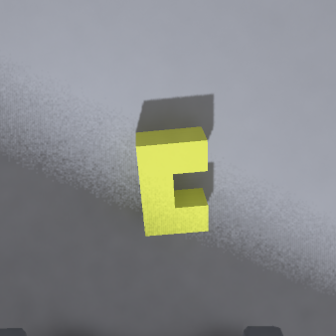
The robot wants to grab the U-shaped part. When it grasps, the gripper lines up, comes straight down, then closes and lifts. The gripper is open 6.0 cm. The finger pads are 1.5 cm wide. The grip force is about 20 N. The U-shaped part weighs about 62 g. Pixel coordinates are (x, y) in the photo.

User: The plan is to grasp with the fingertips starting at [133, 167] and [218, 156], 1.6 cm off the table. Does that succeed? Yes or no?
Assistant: Yes
